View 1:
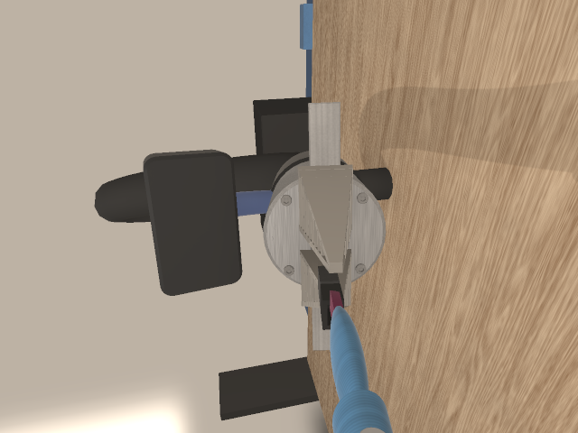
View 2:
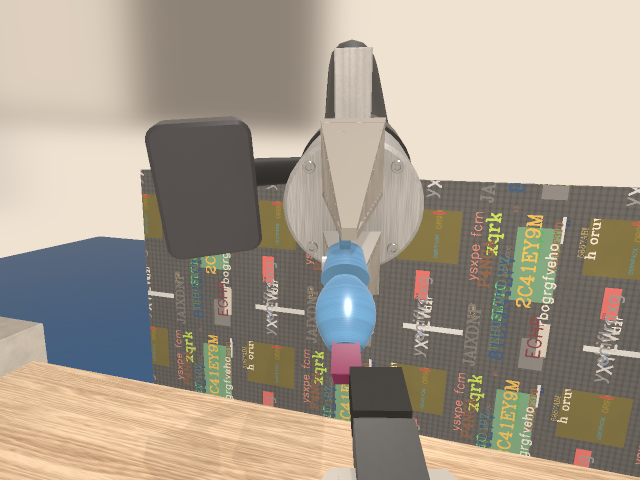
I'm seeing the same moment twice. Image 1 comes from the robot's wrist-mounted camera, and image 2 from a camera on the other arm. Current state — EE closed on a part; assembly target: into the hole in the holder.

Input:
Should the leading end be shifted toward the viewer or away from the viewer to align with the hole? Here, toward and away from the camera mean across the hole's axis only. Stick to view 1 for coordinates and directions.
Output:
away
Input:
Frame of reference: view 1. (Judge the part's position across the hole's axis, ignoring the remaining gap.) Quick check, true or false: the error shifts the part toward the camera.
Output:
True
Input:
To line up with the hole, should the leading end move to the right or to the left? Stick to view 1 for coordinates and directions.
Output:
left
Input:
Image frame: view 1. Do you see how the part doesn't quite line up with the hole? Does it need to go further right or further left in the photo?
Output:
It needs to go further left.
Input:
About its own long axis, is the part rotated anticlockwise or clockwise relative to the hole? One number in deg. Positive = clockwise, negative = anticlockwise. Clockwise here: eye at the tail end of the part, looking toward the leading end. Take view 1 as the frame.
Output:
+1
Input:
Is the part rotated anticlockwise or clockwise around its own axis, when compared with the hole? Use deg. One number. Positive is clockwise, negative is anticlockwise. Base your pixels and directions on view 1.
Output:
+1
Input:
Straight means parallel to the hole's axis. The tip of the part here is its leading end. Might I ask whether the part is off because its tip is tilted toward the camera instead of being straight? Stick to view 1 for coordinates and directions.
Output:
Yes
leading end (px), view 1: (334, 299)
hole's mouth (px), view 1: (333, 315)
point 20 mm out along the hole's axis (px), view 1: (342, 365)
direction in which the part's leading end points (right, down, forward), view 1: [0.01, -0.32, 0.95]
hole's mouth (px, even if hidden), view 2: (374, 379)
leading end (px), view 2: (346, 379)
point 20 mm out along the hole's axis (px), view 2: (364, 315)
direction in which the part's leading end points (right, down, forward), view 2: [-0.05, 0.39, -0.92]
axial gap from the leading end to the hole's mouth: 0 mm
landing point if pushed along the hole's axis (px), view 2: (346, 380)
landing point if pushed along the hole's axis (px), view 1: (334, 298)
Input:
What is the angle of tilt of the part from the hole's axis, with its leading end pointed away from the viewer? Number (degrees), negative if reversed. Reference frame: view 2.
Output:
-1
